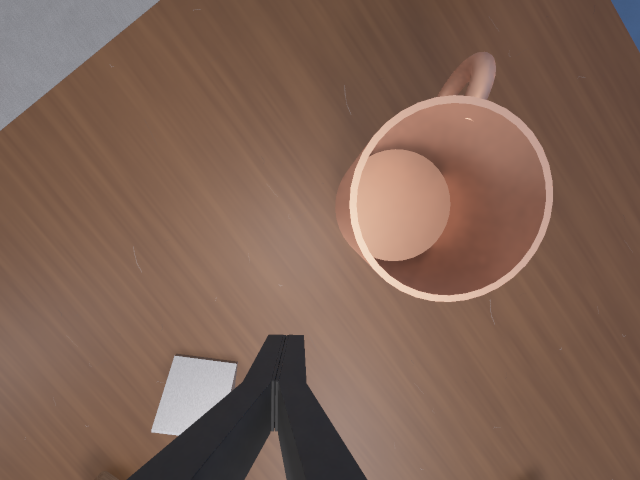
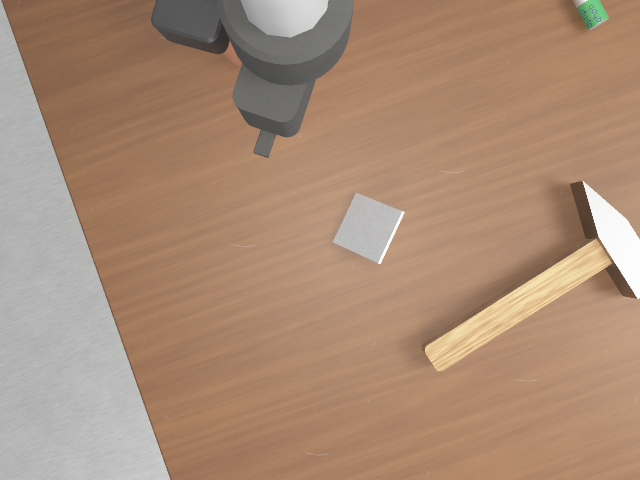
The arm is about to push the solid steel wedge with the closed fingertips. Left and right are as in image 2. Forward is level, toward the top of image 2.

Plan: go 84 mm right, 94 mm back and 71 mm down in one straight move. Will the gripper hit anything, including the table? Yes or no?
No
